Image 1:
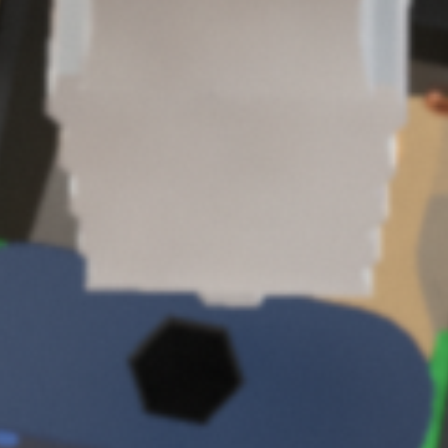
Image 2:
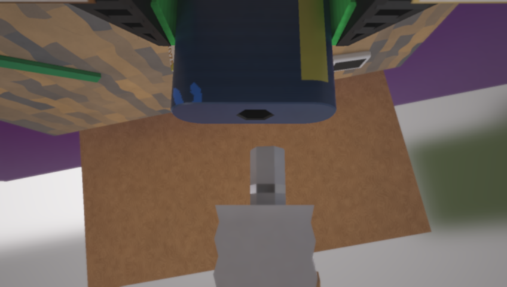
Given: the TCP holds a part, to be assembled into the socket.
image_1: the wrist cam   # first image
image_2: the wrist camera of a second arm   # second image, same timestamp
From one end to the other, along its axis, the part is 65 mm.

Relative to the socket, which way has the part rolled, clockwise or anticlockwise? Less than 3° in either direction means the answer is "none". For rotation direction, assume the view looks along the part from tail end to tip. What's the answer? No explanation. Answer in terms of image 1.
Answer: anticlockwise
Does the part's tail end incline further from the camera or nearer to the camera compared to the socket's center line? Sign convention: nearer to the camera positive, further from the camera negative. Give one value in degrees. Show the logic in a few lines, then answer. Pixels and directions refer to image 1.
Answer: Tip at [232, 265]
30 mm back along its center line: [231, 63]
If it were straight, that would be at [231, 63]
The difference has a component of 0.0 px further from the camera
At about 16.07 px/mm, that's 0.0 / 16.07 = 0.0 mm
Its tail end leans asin(0.0 / 30) = 0° that way
=> 0
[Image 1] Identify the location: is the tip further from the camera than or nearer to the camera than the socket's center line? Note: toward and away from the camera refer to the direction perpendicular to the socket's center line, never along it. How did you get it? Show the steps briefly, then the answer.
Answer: Image 1: tip at [232, 265], socket at [185, 370]
Image 2: tip at [267, 149], socket at [255, 115]
Let g be the gap along the axis, d the offset away from image 1's camera, and s the offset to the right in image 1
s ≈ 3.9 mm
In image 1 it looks 7.4 mm out along the axis: 0.32 g + 0.95 d - 0.04 s = 7.4
In image 2 it looks 7.5 mm out along the axis: 0.95 g - 0.31 d - 0.08 s = 7.5
Solving: g = 9.7 mm, d = 4.7 mm
=> further
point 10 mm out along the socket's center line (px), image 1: [182, 325]
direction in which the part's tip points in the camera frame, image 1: [0.00, 0.22, 0.98]
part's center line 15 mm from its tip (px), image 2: [267, 219]
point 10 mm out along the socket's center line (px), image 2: [255, 155]
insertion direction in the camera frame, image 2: [0.00, -0.98, 0.22]
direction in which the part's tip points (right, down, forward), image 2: [0.00, -0.98, 0.22]
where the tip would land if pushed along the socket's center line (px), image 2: [266, 107]
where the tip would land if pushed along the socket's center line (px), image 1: [233, 311]
